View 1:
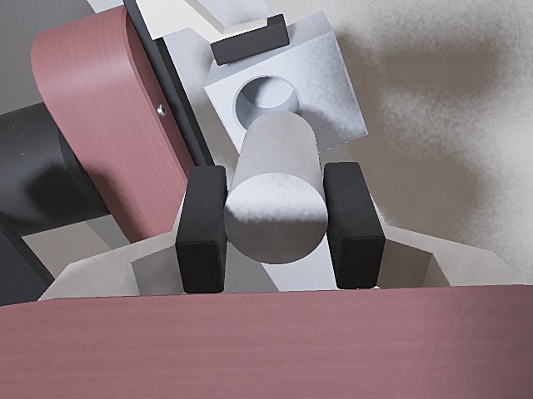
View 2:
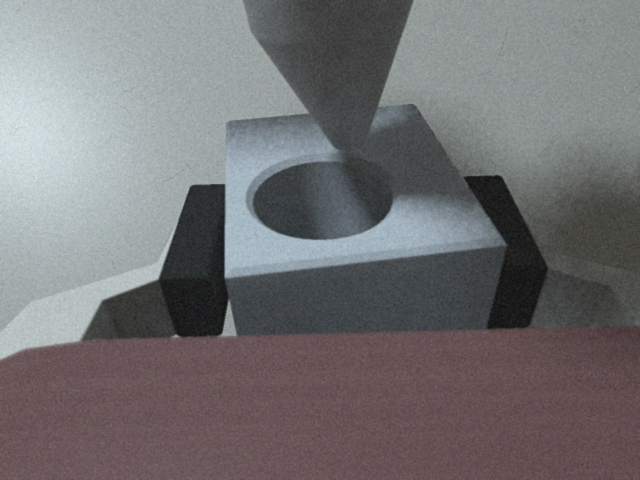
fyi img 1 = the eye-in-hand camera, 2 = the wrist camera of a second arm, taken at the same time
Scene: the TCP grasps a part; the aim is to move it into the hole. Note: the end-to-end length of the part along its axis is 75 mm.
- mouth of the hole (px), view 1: (267, 109)
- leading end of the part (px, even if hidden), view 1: (281, 126)
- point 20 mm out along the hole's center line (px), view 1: (267, 130)
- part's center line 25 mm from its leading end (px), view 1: (279, 148)
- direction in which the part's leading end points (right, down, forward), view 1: [0.05, -0.46, 0.89]
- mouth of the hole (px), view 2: (322, 191)
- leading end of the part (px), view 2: (349, 141)
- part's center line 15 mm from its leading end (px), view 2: (337, 59)
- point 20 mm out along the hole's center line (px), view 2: (318, 86)
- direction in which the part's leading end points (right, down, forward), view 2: [0.16, 0.75, 0.64]
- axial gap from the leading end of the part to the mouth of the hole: 8.0 mm
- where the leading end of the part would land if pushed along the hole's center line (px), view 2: (349, 179)
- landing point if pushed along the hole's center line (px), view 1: (280, 118)

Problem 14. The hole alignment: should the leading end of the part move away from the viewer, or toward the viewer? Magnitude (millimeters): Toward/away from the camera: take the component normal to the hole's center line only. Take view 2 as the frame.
4.1 mm toward

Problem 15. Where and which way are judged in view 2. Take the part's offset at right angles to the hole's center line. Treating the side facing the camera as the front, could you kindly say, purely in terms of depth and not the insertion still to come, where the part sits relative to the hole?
Behind it

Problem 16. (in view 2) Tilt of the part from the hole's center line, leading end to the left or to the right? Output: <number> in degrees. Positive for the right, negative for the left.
7

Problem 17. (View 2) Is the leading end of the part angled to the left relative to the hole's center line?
no

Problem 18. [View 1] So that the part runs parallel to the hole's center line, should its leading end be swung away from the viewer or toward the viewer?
toward

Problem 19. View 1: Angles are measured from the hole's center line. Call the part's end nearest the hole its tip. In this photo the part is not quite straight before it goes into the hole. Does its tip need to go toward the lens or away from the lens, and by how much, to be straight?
Toward the lens, 7°
